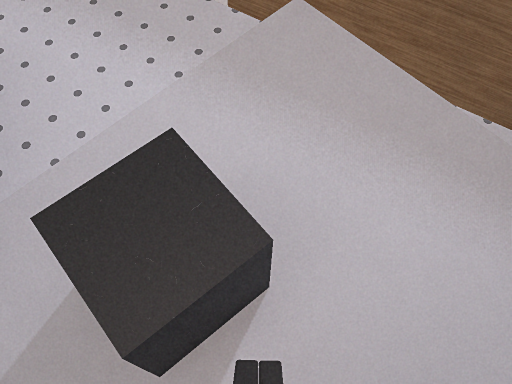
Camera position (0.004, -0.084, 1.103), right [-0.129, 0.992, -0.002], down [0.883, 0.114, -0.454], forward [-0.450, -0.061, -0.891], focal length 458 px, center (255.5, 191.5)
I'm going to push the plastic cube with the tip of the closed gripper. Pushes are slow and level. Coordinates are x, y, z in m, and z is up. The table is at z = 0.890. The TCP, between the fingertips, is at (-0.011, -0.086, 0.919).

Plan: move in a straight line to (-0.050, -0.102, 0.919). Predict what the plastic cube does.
It slides, and turns counterclockwise by about 20° (seen from above).

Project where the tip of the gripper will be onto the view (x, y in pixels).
(232, 273)

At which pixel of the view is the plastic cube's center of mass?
(165, 257)
